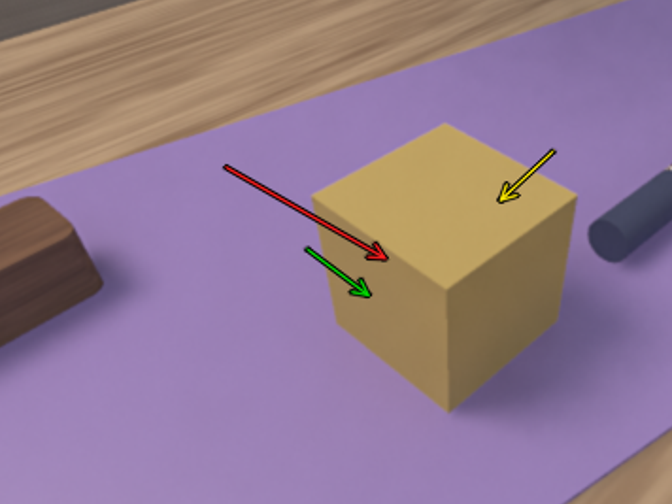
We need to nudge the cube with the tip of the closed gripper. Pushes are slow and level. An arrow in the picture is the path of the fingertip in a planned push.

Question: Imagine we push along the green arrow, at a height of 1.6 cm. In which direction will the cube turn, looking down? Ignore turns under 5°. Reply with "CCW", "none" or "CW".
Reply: CCW
